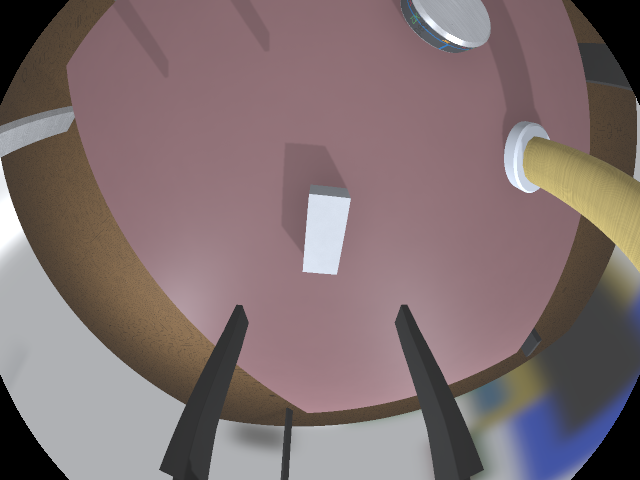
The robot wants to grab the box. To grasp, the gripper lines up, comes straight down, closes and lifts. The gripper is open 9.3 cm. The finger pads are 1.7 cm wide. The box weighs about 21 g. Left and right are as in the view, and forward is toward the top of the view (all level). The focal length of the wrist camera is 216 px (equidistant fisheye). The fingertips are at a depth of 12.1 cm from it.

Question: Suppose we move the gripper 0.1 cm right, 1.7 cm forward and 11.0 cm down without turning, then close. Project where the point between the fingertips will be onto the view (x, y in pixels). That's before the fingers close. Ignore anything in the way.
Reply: [322, 213]

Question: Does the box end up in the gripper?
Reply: Yes.
